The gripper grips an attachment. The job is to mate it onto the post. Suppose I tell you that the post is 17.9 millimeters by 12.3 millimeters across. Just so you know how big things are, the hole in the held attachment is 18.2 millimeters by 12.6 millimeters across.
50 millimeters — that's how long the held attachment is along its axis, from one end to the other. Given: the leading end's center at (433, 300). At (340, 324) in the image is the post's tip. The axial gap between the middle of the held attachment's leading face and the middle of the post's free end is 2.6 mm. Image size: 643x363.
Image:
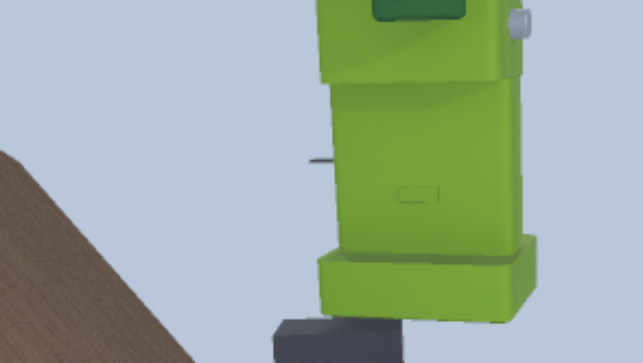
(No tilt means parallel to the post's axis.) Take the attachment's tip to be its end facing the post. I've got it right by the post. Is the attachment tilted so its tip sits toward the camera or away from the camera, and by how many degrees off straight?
Tip away from the camera, 5°
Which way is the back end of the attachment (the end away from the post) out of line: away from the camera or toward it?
Toward it
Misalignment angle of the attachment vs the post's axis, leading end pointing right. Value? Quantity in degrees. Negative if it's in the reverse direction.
0
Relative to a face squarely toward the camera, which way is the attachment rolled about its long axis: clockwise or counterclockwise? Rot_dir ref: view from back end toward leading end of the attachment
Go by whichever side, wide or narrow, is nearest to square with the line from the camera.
clockwise
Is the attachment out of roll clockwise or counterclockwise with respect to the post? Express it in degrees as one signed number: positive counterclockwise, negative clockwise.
-17
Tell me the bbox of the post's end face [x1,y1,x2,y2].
[272, 314, 402, 335]
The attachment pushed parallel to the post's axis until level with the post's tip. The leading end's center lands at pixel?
(433, 317)
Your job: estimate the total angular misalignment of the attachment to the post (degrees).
5
